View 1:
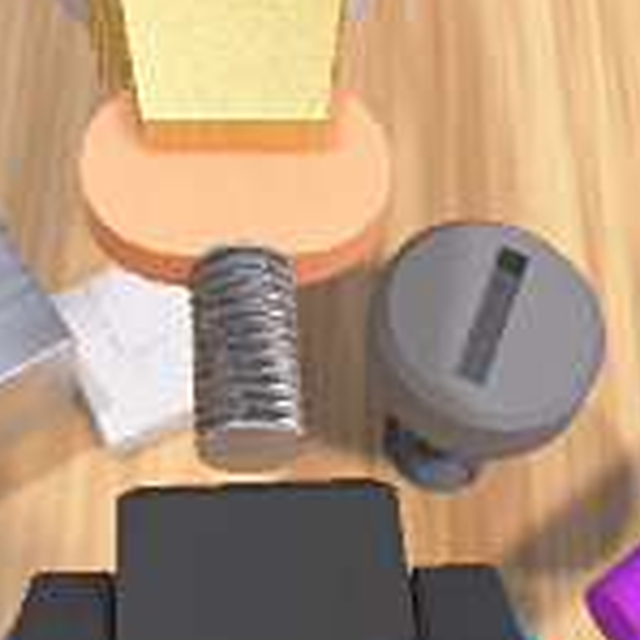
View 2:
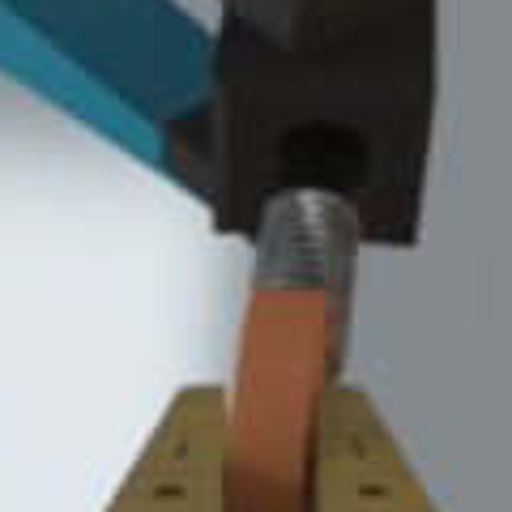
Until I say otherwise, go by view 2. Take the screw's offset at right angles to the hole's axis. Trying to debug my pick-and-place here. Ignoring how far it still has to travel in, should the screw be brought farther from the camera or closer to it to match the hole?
Closer
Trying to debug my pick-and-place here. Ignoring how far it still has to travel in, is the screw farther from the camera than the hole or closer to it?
Farther
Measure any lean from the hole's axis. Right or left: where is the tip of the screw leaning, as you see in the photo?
right
